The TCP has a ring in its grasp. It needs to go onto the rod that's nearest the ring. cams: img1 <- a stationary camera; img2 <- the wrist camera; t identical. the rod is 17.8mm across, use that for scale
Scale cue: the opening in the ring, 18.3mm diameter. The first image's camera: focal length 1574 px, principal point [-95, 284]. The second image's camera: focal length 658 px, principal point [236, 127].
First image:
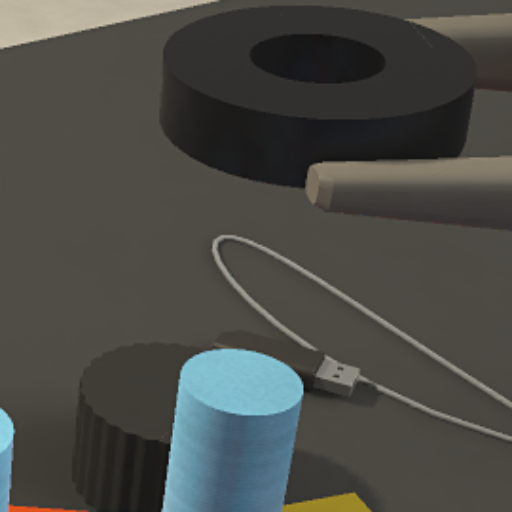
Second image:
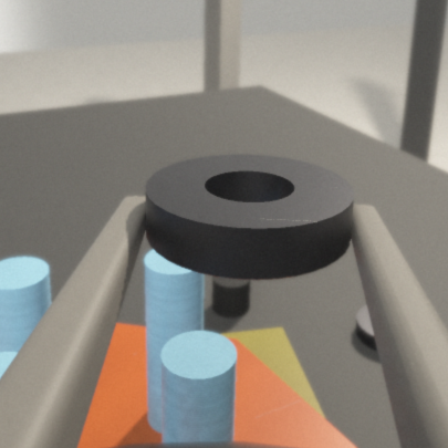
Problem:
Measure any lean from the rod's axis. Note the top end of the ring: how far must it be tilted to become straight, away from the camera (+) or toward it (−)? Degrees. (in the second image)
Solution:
-3°
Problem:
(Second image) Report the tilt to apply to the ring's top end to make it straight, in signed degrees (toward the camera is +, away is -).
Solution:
+3°
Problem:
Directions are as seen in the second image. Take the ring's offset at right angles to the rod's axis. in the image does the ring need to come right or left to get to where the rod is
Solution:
left
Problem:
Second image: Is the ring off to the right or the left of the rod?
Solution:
It's off to the right.
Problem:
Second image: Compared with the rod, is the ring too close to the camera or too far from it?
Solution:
Too close
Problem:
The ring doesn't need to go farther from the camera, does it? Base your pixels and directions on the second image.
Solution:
Yes, it does.
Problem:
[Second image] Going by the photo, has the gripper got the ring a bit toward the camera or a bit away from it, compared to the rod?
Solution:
A bit toward the camera, 7.9 mm.
